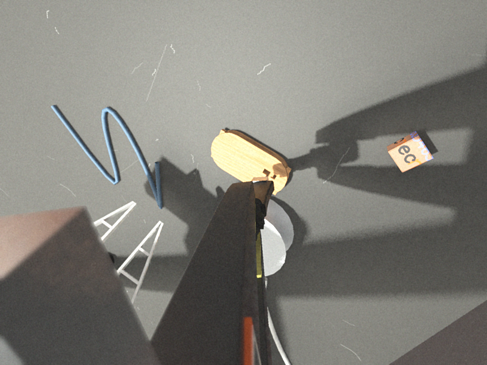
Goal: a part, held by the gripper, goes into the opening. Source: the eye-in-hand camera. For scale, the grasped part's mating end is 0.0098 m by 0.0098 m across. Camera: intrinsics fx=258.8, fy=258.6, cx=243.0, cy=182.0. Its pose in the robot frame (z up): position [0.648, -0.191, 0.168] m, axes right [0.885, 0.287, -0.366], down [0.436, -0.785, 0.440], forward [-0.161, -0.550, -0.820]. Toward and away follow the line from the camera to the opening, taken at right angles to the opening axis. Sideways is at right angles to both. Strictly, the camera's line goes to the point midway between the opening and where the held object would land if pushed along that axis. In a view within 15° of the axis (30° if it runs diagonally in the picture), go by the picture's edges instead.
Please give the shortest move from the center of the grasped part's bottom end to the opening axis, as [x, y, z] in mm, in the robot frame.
[0.0, -5.0, 0.0]
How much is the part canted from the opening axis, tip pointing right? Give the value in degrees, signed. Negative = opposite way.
-4
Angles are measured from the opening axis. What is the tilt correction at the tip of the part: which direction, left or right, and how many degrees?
Right, 4°
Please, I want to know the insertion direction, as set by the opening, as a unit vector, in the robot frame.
[0.00, 0.00, -1.00]
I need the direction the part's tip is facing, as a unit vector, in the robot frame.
[-0.10, -0.18, -0.98]
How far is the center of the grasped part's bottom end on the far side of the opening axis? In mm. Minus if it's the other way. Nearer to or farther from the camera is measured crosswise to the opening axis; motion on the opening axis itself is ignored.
-4.9
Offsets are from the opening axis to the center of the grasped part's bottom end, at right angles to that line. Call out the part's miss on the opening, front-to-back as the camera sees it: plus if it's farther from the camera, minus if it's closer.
-4.9 mm
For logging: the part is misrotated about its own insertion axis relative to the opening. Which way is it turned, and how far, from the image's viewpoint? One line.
counterclockwise 35 degrees
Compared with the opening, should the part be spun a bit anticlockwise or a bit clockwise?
clockwise
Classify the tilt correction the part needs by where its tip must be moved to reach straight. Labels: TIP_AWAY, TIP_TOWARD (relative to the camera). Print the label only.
TIP_TOWARD
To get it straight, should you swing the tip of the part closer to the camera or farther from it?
closer
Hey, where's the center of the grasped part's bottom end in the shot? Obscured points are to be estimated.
(261,183)
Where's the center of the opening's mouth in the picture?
(267,177)
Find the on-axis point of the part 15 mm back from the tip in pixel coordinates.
(257,192)
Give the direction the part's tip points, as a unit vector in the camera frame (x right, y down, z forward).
[0.22, -0.33, 0.92]
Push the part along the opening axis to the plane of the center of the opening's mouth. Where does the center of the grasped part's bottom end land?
(269,171)
